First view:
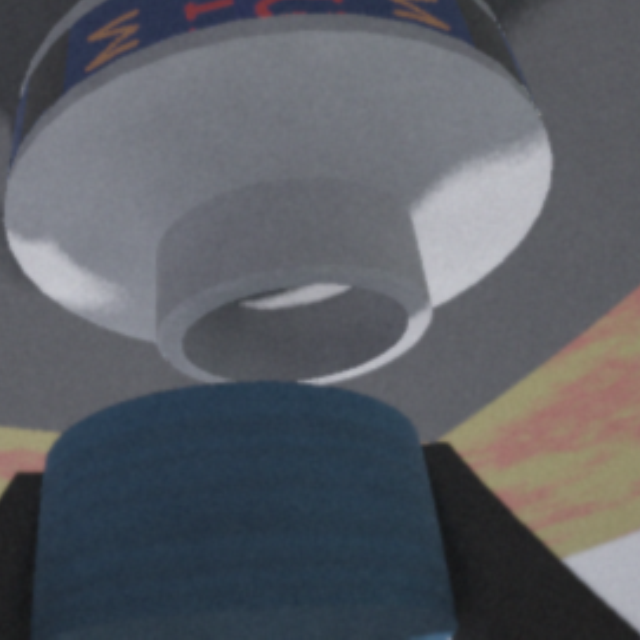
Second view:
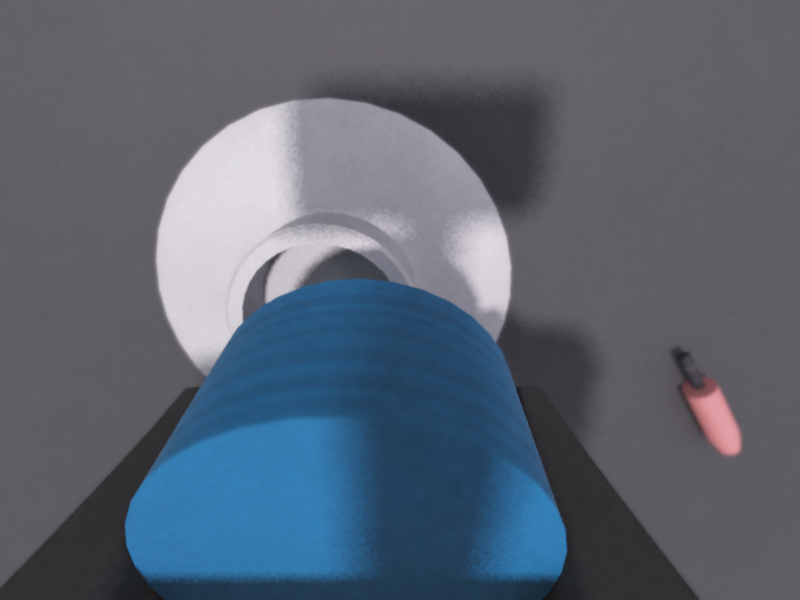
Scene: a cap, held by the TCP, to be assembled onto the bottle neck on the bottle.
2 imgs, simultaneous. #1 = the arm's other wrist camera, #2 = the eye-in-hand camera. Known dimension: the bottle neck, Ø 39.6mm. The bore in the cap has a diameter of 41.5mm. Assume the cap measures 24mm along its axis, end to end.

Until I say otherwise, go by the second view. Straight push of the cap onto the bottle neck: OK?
No. Swing the cap's tail end 2 deg left and 9 deg to the near side, pivoting on its leading end. Move the cap 11.1 mm left and 2.7 mm to the near side. Then slide it straight on.
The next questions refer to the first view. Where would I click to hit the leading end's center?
(233, 475)
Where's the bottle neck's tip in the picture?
(296, 340)
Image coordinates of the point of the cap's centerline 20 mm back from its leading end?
(242, 627)
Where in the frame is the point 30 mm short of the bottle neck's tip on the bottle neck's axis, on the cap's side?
(317, 546)
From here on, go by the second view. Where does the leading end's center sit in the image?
(365, 406)
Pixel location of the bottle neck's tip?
(323, 321)
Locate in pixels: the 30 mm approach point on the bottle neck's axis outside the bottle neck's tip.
(284, 412)
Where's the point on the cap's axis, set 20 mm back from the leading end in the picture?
(353, 531)
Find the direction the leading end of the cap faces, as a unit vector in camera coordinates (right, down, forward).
[0.00, -0.51, 0.86]
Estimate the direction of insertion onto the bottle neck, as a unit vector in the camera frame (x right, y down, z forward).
[-0.01, -0.35, 0.94]
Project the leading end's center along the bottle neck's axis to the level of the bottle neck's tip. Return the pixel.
(373, 346)
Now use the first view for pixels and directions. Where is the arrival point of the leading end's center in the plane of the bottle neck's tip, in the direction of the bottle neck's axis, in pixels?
(224, 328)
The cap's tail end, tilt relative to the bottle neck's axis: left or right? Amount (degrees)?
right, 1 deg
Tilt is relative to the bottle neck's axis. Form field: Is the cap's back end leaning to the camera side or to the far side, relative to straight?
The back end leans 10° to the camera side.
